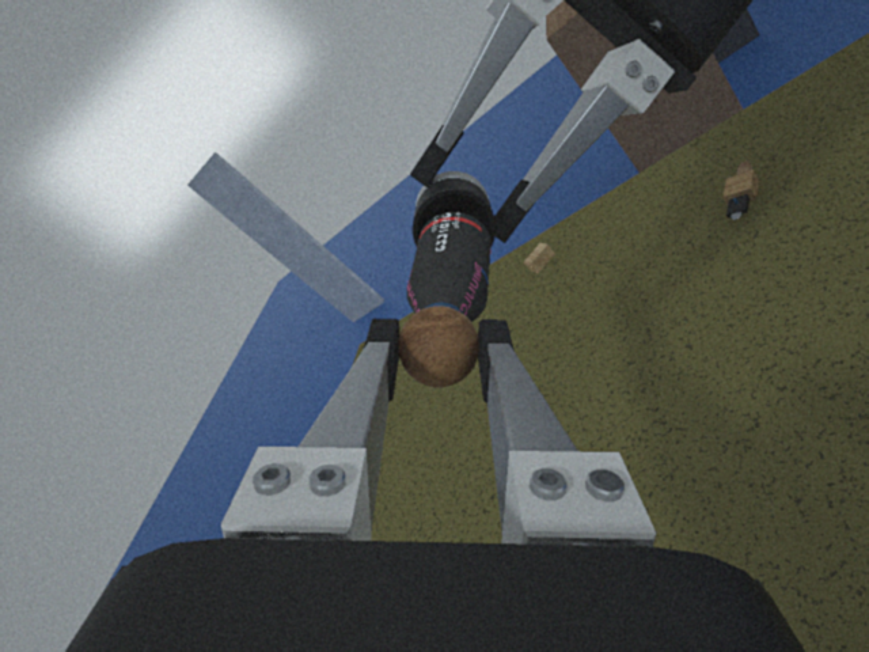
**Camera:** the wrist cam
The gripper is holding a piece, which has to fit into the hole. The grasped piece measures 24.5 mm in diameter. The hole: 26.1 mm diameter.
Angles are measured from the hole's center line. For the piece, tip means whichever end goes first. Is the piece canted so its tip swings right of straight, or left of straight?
Right

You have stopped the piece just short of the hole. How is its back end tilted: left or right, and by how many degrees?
Left, 7°

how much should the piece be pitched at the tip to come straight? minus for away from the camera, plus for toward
-14°

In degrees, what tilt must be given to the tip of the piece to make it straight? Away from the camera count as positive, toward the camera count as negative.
+14°

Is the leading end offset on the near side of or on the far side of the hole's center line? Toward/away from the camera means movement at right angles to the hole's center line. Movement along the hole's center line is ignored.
Far side

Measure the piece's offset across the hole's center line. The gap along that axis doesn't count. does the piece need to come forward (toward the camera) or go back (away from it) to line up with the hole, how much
forward, 1.9 mm

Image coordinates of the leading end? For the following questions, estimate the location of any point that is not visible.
(455, 243)

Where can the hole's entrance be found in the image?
(454, 230)

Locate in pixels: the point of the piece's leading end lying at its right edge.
(489, 243)

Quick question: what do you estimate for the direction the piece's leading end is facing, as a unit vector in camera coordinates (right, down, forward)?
[0.13, -0.66, 0.74]

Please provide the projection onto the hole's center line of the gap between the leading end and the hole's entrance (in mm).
8.5 mm

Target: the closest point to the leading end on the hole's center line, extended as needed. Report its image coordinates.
(454, 238)

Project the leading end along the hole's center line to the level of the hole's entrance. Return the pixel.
(454, 236)
